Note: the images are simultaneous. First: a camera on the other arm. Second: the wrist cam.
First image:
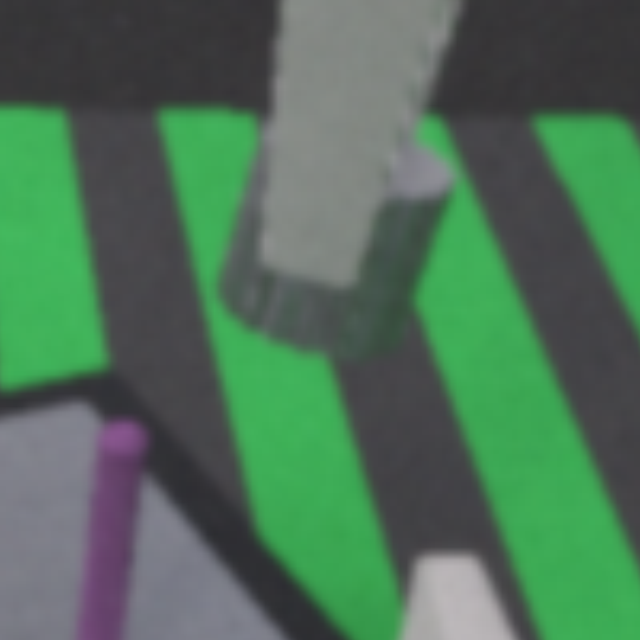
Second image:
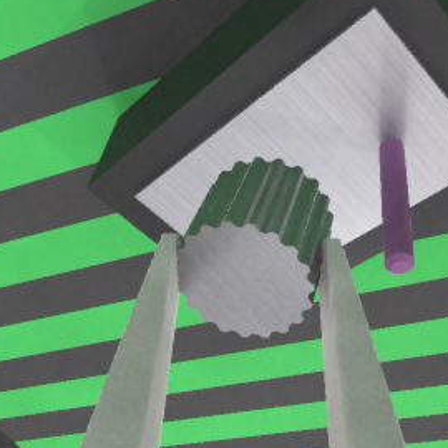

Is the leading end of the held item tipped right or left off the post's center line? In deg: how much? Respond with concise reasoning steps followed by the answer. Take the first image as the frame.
Leading end at [307, 313]
10 mm back along its center line: [329, 246]
If it were straight, that would be at [319, 248]
The difference has a component of 10.0 px right
At about 7.6 px/mm, that's 10.0 / 7.6 = 1.3 mm
Its back end leans asin(1.3 / 10) = 7° that way, so its leading end points left
Answer: left, 7°
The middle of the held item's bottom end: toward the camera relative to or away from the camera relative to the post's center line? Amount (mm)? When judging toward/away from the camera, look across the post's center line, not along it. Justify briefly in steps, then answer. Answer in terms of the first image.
The first image: leading end at [307, 313], post at [123, 429]
The second image: leading end at [269, 214], post at [399, 267]
Let g be the gap along the axis, d the offset away from the first image's camera, and s the offset to the right in the first image
s ≈ 21.8 mm
In the first image it looks 18.2 mm out along the axis: 0.83 g + 0.56 d - 0.03 s = 18.2
In the second image it looks -25.1 mm across the axis (right is positive): -1.0 d + 0.03 s = -25.1
Solving: g = 5.3 mm, d = 25.8 mm
Answer: away, 25.8 mm
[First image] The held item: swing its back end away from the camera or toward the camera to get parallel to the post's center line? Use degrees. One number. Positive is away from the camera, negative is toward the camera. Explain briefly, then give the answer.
Leading end at [307, 313]
10 mm back along its center line: [329, 246]
If it were straight, that would be at [319, 248]
The difference has a component of 4.2 px away from the camera
At about 3.76 px/mm, that's 4.2 / 3.76 = 1.1 mm
Its back end leans asin(1.1 / 10) = 6° that way, so its leading end points toward the camera
Answer: -6
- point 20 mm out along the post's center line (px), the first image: [139, 295]
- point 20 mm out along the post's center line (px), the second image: [404, 336]
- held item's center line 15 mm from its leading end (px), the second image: [252, 256]
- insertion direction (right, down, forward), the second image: [0.12, -0.71, 0.70]
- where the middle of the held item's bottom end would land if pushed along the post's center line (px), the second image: [271, 199]
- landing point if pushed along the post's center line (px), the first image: [302, 344]
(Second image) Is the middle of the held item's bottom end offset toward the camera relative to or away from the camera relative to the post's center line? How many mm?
toward, 19.2 mm
